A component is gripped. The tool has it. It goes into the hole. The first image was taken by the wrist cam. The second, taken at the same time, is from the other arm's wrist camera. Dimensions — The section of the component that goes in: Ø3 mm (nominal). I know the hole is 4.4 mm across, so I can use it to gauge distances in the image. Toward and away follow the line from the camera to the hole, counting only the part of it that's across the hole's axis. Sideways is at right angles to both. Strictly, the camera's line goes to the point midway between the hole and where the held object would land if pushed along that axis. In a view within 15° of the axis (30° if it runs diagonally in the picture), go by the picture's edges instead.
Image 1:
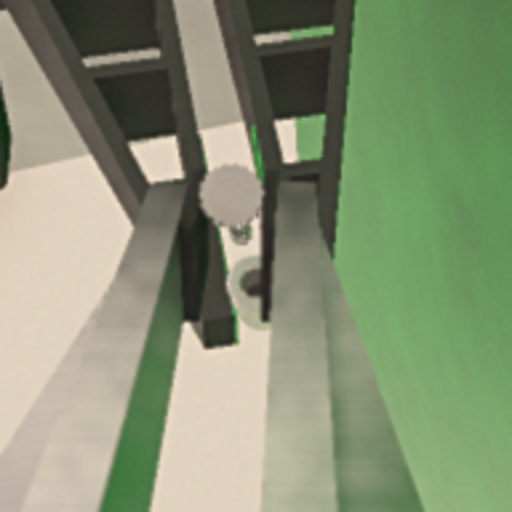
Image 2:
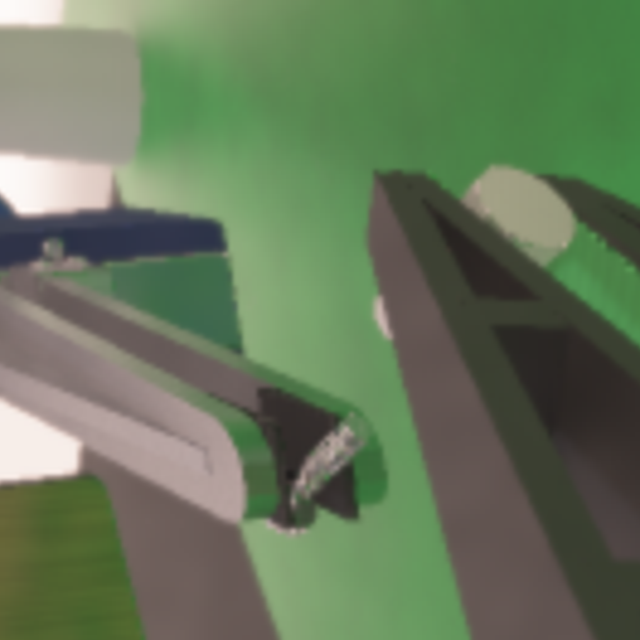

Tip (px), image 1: [241, 235]
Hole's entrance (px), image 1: [256, 282]
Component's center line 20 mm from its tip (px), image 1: [233, 202]
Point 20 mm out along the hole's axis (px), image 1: [250, 258]
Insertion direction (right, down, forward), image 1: [0.00, 0.21, 0.98]
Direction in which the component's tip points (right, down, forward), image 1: [0.00, 0.21, 0.98]
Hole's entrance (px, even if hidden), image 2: [414, 326]
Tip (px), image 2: [359, 427]
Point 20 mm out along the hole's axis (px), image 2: [340, 405]
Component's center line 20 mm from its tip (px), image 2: [294, 493]
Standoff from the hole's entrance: 16.4 mm
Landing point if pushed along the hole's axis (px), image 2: [422, 362]
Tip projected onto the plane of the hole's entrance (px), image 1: [247, 256]

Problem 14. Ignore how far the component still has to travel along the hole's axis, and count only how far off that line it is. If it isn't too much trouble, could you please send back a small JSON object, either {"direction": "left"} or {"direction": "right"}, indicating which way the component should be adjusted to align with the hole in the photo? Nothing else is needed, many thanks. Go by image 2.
{"direction": "left"}

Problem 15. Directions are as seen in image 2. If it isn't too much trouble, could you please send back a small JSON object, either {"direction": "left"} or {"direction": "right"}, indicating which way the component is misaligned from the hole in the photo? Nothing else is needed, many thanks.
{"direction": "right"}

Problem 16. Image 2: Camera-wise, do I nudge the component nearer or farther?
farther

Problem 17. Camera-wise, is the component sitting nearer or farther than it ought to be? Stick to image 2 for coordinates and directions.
nearer
